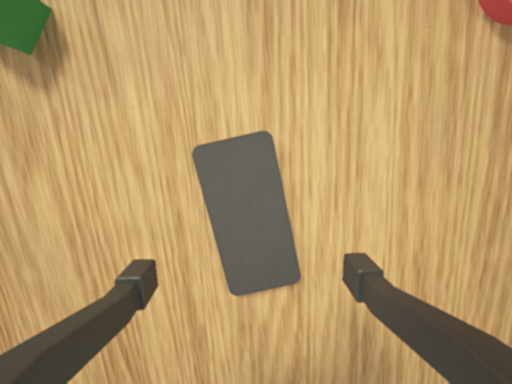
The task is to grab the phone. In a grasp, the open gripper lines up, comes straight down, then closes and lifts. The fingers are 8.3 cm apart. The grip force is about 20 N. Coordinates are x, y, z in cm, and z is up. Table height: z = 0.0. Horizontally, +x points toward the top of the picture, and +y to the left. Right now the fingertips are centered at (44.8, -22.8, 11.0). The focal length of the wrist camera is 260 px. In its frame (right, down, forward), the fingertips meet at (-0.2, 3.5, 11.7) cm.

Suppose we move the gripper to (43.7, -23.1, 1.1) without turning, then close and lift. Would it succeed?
No

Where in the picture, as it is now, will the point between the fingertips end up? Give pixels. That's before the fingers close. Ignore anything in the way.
(253, 222)

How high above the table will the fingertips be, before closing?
1.1 cm

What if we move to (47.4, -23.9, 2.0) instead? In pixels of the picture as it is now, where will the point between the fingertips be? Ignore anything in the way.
(263, 179)

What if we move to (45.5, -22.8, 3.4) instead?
(249, 208)

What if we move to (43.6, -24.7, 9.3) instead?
(287, 274)

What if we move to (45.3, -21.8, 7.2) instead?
(231, 230)
